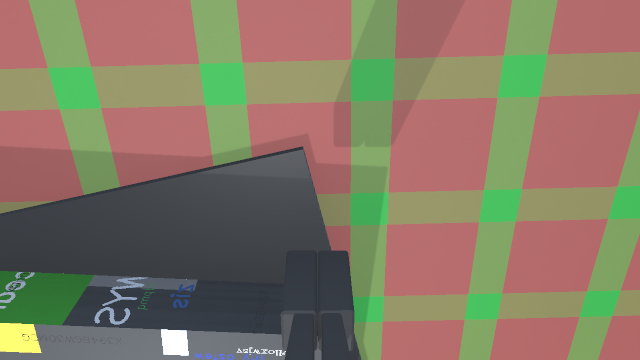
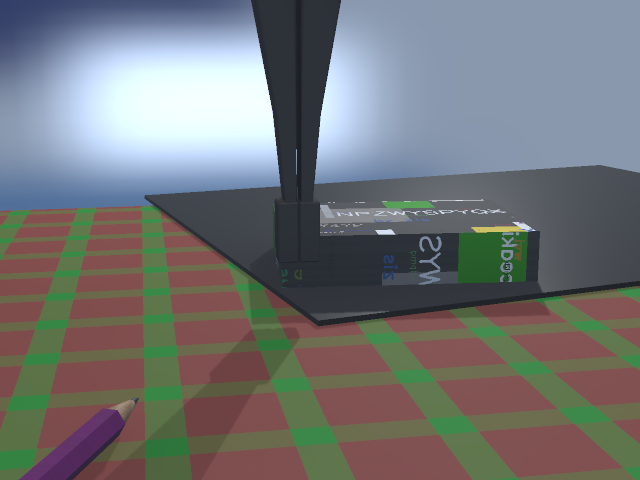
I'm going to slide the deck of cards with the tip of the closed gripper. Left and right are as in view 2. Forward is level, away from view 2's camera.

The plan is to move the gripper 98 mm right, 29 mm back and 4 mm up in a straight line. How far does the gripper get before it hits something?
All the way
